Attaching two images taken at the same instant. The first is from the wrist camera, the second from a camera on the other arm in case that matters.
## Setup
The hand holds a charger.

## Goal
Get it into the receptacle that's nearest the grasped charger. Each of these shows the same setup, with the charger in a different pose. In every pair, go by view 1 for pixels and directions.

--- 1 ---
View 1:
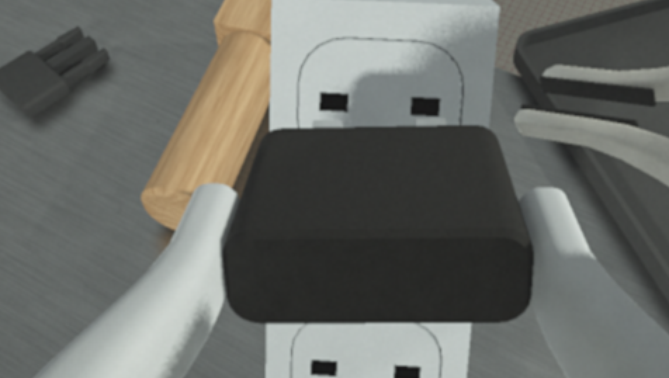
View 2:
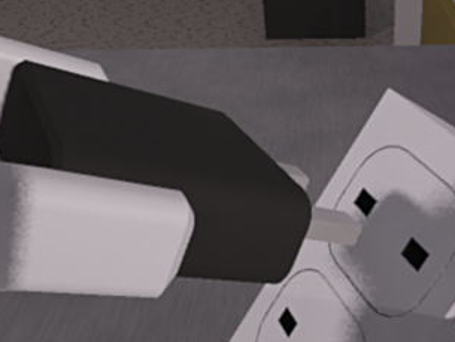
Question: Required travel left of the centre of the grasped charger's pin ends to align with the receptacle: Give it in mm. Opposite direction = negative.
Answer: 0.1
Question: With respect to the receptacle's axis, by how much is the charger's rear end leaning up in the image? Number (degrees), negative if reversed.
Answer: -9
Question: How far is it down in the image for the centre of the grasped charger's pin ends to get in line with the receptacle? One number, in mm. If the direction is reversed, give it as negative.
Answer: -0.1
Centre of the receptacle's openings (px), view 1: [379, 104]
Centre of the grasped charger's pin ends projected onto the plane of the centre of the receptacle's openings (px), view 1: [379, 104]

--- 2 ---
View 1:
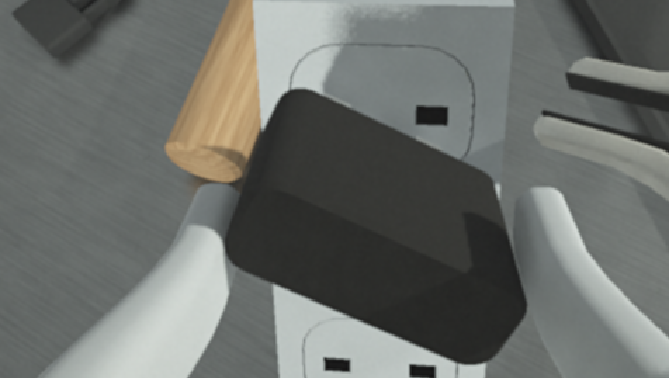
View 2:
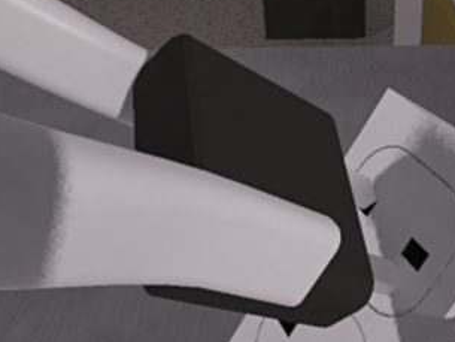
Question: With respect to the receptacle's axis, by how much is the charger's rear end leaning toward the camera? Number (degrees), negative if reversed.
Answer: 3
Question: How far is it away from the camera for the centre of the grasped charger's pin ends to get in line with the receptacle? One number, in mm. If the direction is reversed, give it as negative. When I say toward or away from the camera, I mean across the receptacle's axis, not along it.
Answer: -2.7
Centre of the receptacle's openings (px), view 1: [380, 113]
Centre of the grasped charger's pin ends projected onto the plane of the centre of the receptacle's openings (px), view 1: [379, 124]

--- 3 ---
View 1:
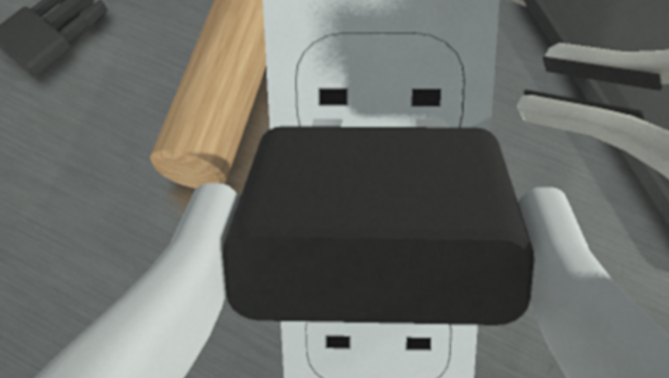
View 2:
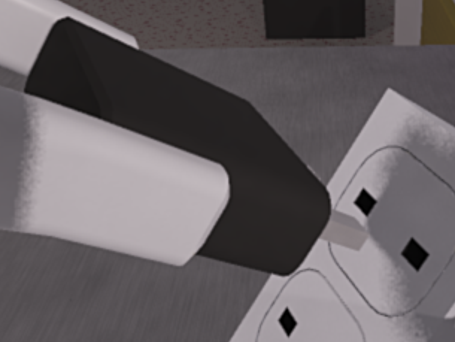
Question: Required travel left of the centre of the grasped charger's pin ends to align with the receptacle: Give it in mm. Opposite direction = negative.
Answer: 0.0
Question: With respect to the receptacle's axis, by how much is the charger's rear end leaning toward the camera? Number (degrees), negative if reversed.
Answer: 0
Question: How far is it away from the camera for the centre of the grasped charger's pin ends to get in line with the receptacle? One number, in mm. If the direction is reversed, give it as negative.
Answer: 0.0
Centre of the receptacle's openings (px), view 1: [379, 97]
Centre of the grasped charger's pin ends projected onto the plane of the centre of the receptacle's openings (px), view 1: [379, 97]

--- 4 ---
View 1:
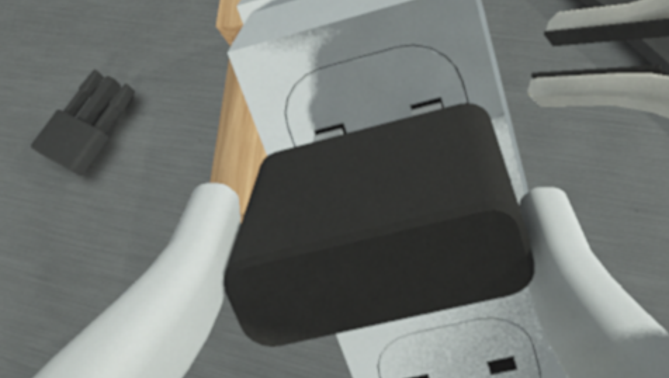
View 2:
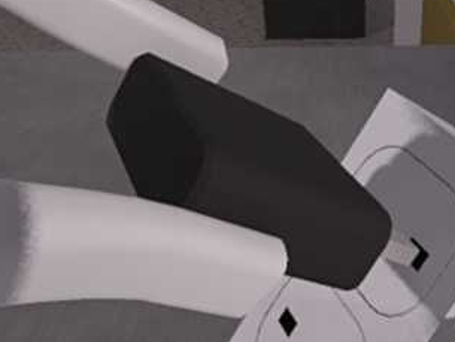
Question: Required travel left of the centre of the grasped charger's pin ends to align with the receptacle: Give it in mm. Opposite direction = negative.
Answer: -0.1
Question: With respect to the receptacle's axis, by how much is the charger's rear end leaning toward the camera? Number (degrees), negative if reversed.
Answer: 0
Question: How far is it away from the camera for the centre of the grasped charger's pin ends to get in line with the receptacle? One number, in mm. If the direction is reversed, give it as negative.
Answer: 0.3
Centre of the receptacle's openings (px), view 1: [379, 123]
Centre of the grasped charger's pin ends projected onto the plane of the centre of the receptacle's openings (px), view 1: [379, 122]

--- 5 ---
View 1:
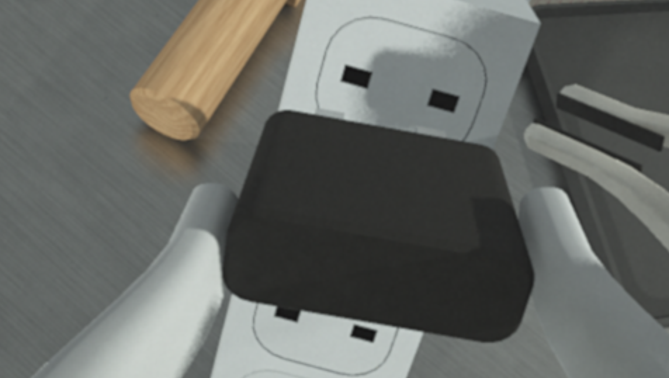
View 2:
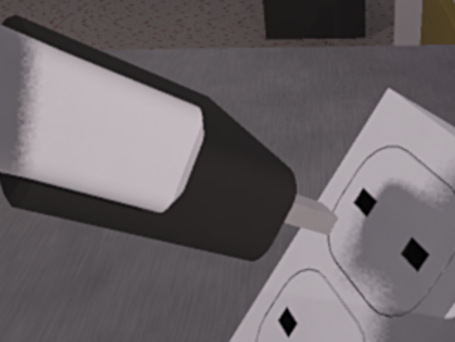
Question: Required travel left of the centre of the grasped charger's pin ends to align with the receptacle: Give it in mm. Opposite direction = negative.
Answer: -4.3
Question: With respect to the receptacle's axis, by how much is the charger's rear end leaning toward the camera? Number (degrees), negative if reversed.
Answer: -1
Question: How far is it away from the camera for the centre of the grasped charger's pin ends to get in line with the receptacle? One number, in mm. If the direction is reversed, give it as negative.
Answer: -0.7
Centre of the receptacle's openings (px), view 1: [400, 88]
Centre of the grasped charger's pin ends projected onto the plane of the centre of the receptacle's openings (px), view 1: [382, 90]
